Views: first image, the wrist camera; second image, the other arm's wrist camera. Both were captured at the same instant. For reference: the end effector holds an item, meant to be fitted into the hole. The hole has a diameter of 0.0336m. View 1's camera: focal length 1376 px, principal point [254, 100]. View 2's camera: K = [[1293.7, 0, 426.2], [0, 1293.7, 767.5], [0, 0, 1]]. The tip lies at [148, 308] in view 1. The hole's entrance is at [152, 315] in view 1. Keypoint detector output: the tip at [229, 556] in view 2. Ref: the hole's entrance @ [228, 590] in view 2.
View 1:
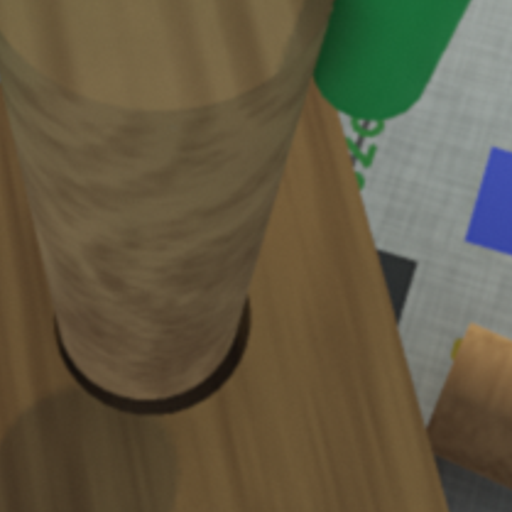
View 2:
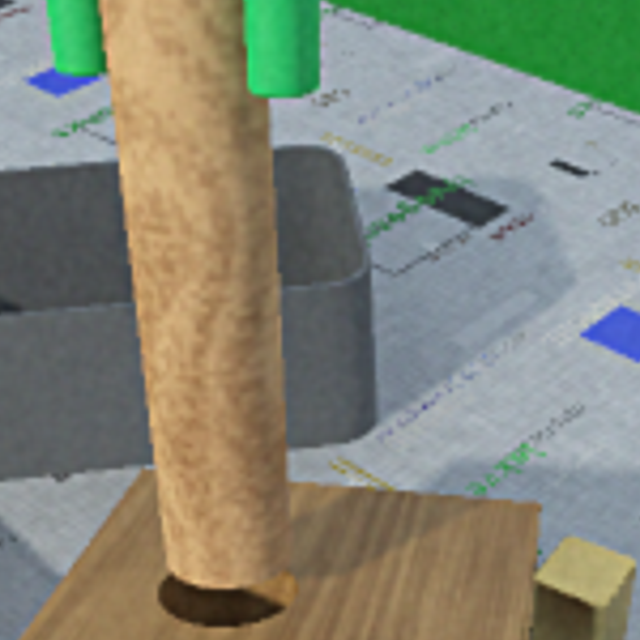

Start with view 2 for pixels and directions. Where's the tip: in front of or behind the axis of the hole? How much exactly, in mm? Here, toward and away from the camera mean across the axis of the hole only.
0 mm
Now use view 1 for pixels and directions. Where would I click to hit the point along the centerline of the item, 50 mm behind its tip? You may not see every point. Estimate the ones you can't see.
[151, 217]
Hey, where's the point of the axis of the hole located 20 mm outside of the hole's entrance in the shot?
[153, 286]
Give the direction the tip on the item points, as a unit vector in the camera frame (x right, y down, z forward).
[-0.08, 0.38, 0.92]
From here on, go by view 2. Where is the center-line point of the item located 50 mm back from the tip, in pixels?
[212, 348]
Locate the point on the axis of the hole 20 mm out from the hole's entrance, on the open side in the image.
[221, 515]
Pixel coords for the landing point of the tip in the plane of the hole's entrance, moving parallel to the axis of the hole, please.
[232, 589]
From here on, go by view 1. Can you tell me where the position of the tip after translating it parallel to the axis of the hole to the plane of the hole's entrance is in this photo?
[148, 320]
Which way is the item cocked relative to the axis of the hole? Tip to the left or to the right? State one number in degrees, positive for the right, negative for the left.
0
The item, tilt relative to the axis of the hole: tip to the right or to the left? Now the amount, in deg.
0°
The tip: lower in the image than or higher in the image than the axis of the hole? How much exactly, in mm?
Lower, 1 mm
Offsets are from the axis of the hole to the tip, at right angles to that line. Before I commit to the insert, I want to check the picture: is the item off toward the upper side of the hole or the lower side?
It's off toward the lower side in the picture.
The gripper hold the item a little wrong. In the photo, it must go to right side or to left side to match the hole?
Right side
